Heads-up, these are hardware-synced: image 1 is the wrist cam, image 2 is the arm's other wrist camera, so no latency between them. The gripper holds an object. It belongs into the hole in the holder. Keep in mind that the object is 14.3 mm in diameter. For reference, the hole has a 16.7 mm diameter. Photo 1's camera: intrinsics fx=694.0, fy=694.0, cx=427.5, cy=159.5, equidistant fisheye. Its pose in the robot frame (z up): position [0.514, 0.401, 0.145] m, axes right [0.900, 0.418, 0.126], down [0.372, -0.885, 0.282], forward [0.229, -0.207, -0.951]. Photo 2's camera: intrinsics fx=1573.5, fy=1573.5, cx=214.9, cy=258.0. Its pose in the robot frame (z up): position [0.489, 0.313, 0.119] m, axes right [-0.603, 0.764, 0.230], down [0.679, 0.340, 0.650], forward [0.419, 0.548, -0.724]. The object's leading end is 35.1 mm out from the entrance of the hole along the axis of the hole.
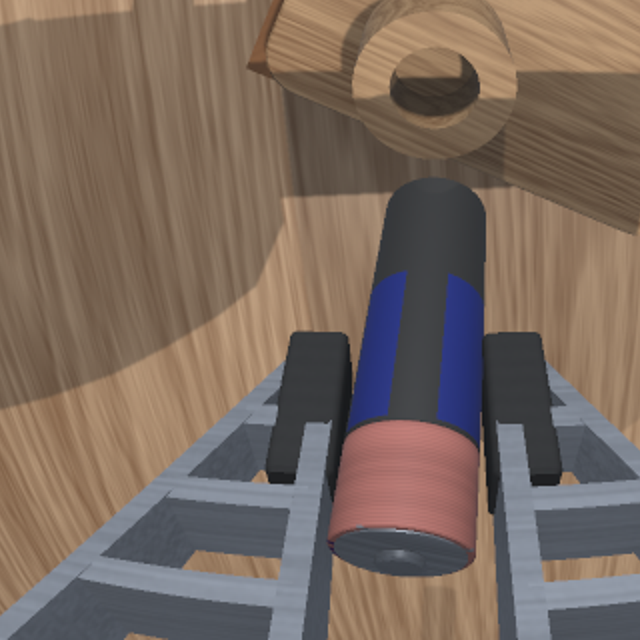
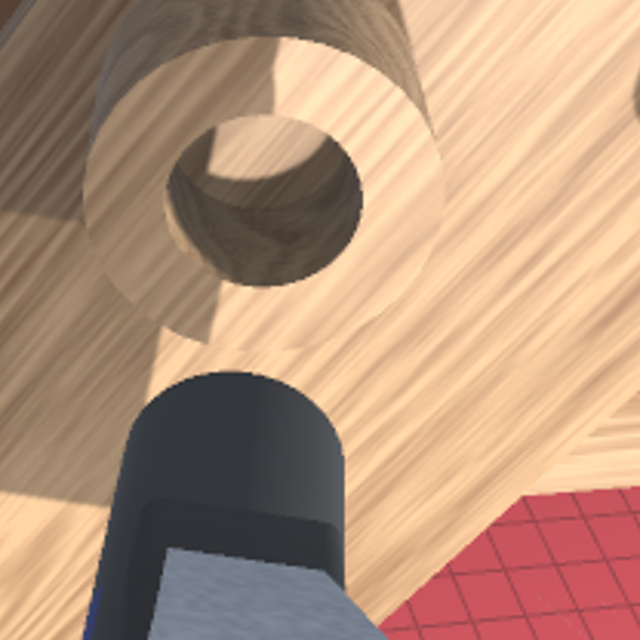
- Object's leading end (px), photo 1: [436, 215]
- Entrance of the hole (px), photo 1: [434, 89]
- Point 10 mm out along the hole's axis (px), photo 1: [435, 114]
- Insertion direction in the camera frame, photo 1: [0.00, -0.52, 0.85]
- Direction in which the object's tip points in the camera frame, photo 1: [0.08, -0.60, 0.80]
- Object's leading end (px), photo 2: [234, 463]
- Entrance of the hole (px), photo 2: [263, 203]
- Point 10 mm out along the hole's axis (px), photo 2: [267, 266]
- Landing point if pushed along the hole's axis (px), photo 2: [230, 197]
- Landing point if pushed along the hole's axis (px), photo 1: [434, 103]

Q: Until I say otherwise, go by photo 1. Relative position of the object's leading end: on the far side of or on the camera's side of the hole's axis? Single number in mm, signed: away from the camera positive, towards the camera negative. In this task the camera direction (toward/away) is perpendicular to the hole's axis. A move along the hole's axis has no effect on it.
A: 2.9

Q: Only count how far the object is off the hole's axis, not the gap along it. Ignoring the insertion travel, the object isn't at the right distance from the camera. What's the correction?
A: Bring it closer to the camera.

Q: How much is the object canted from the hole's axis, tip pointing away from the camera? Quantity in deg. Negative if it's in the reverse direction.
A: -5

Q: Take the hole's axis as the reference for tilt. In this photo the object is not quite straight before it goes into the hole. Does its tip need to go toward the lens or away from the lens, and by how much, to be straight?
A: Away from the lens, 5°
